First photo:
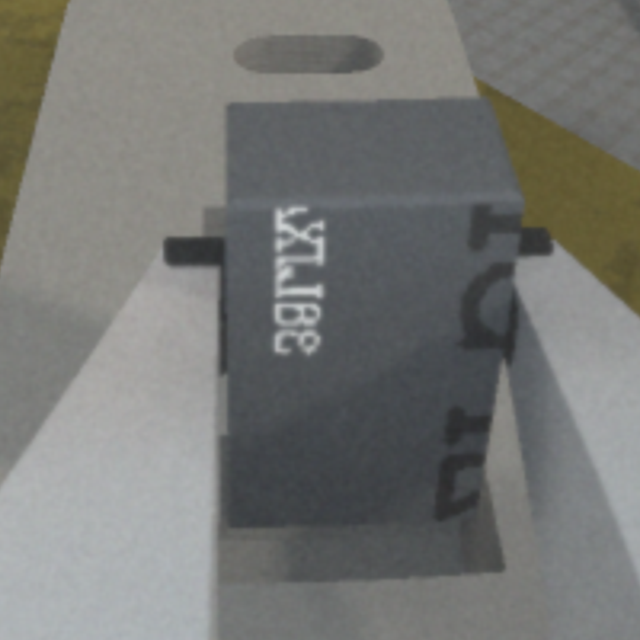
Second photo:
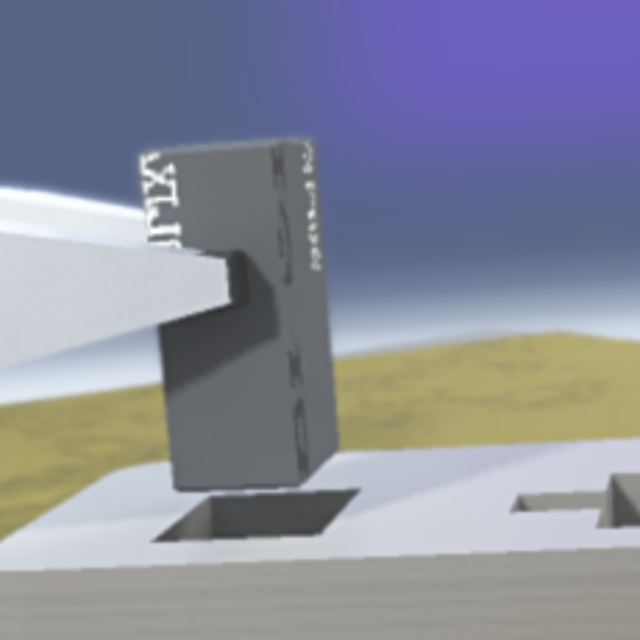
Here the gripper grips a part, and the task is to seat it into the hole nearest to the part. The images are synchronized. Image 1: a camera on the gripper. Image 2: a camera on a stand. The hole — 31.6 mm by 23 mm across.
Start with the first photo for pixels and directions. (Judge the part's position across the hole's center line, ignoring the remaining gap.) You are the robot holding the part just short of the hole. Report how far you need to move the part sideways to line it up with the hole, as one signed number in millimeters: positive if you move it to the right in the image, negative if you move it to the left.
+1.0 mm
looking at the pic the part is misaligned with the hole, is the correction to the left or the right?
to the right
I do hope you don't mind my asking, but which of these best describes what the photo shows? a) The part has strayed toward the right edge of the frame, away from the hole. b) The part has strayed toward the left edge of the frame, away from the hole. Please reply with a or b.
b
